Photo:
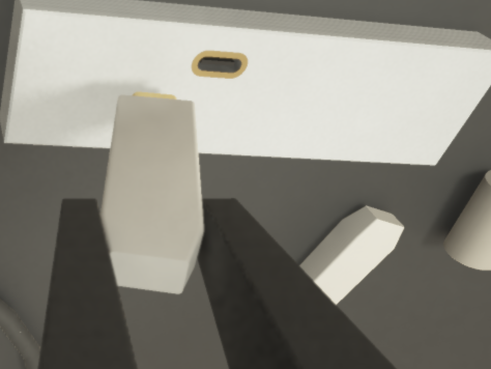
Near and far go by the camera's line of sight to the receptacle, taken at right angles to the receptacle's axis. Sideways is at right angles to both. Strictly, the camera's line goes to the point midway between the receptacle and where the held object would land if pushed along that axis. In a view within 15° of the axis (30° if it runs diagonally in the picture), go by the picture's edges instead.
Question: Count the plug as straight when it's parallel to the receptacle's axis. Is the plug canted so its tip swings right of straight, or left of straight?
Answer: Right

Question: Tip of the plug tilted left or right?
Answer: Right

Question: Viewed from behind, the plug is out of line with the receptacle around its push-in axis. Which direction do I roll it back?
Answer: Clockwise

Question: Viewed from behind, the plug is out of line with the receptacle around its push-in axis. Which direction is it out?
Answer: Counterclockwise

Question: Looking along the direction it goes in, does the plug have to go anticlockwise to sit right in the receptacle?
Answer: No

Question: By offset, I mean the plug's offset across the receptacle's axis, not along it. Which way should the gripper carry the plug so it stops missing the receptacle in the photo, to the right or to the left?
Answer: It should carry it to the right.

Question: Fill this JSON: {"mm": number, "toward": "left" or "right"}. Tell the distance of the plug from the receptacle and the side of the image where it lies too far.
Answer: {"mm": 12.7, "toward": "left"}

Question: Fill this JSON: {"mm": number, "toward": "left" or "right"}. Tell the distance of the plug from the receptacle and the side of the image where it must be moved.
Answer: {"mm": 12.7, "toward": "right"}

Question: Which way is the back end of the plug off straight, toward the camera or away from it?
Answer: Toward the camera, by 13°.

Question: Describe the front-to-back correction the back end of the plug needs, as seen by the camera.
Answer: Leaning away from the camera
